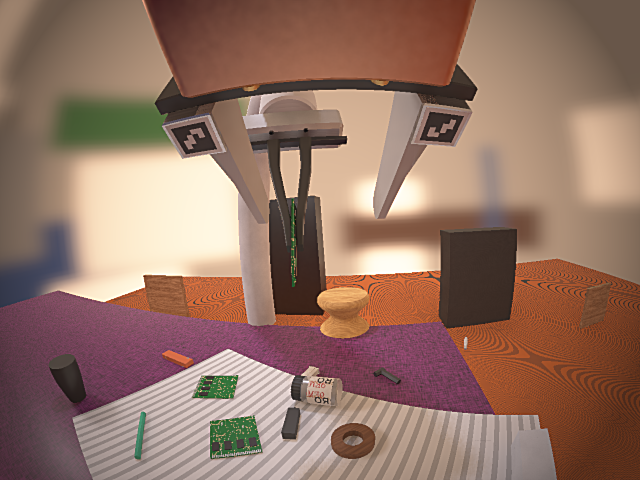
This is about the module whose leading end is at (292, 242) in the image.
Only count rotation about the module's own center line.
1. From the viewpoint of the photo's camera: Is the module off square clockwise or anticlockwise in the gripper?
Clockwise
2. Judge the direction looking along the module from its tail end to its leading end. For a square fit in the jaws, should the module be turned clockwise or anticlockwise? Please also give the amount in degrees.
4° clockwise
